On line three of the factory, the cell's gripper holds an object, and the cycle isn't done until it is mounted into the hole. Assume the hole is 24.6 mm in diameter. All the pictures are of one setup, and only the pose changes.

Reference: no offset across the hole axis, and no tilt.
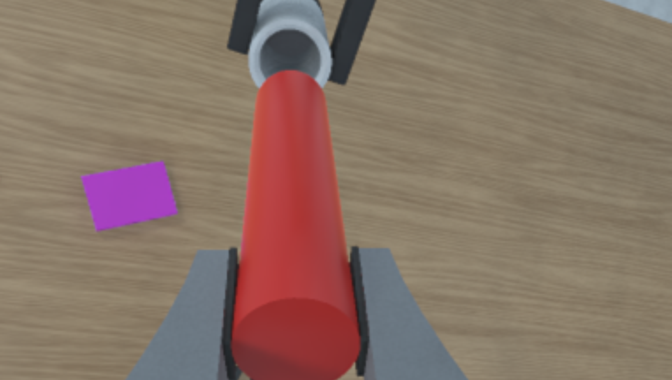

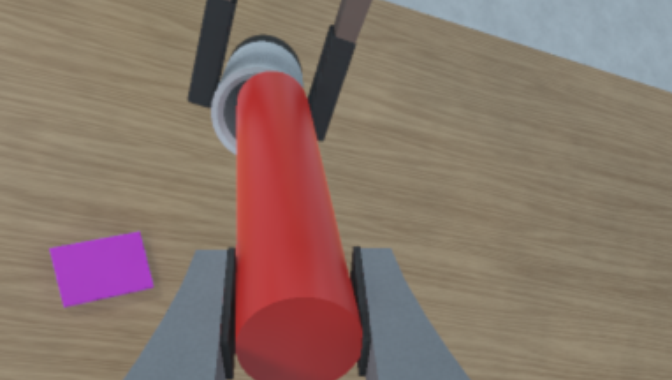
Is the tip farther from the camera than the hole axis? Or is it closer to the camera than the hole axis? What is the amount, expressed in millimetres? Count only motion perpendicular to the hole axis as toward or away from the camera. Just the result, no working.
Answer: Closer, 5.1 mm
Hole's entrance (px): x=259, y=116
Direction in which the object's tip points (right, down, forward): [-0.12, -0.61, 0.78]

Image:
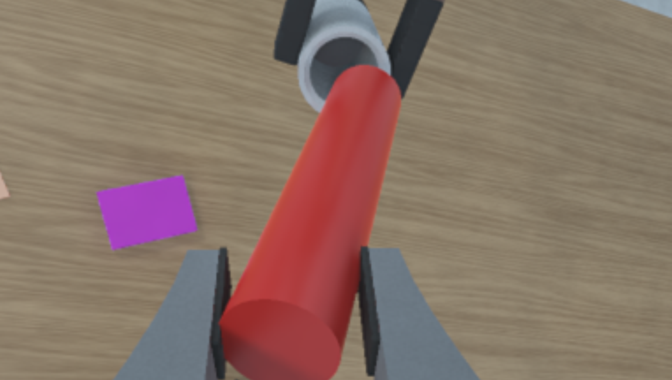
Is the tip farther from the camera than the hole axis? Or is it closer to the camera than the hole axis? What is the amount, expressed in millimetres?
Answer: Farther, 4.4 mm
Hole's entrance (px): x=344, y=74
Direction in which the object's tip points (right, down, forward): [0.18, -0.63, 0.76]

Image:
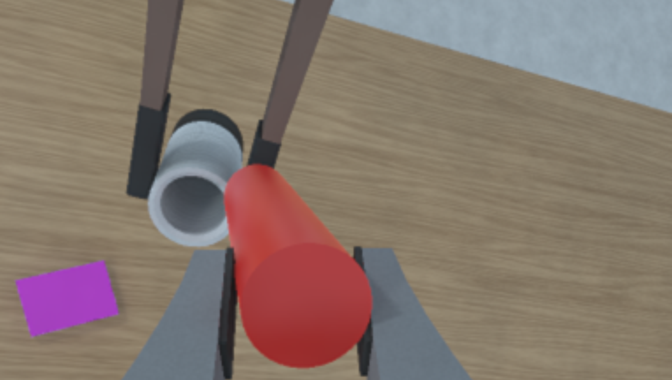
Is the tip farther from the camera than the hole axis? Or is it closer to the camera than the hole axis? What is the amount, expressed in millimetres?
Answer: Closer, 11.4 mm
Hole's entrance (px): x=193, y=208
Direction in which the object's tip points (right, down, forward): [-0.19, -0.31, 0.93]

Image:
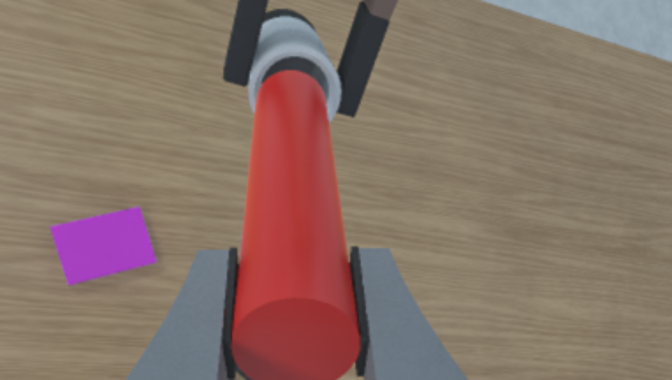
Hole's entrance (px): x=295, y=94
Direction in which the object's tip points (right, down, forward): [-0.06, -0.62, 0.78]

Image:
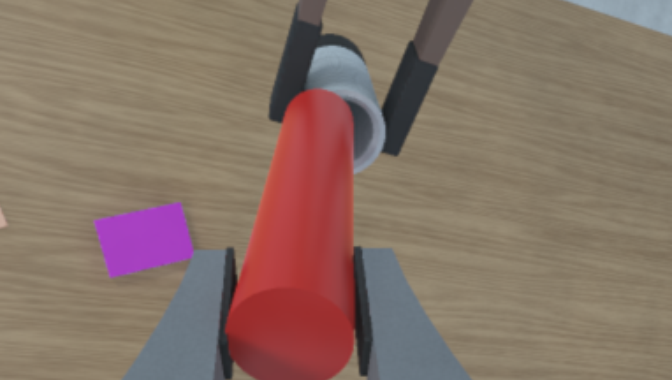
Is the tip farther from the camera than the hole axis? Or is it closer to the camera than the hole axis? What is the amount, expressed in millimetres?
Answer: Closer, 6.6 mm
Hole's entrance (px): x=339, y=135
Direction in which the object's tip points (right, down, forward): [0.03, -0.56, 0.83]
